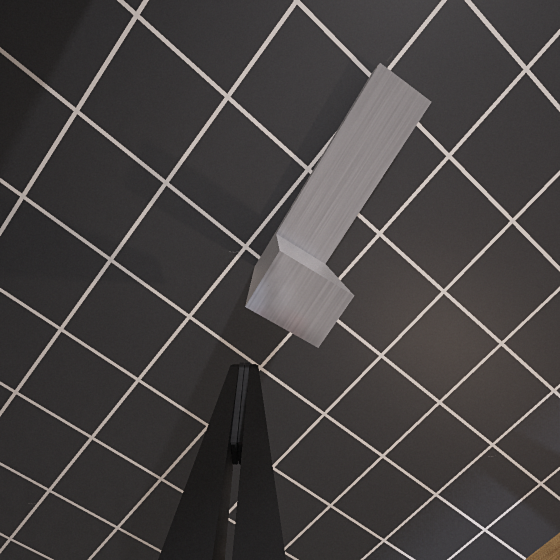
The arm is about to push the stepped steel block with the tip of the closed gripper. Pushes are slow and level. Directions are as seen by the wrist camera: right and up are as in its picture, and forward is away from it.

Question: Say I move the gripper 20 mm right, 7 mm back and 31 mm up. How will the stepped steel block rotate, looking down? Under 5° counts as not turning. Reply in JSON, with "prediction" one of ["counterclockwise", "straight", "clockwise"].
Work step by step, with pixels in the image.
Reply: The push goes from (245, 372) to (291, 300).
In the image, it goes mostly up.
The center of mass is at (316, 231). Projected to the push's height, it's at (330, 239).
The push's line passes through the center of mass.
Pushing up, through the center of mass, slides it with almost no turn.
Answer: {"prediction": "straight"}

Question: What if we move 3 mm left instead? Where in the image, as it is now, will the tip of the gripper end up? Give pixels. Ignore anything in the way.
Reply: (239, 372)

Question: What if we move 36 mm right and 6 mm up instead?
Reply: (329, 358)

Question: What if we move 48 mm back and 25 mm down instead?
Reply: (225, 517)

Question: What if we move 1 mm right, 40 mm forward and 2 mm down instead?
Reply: (254, 355)
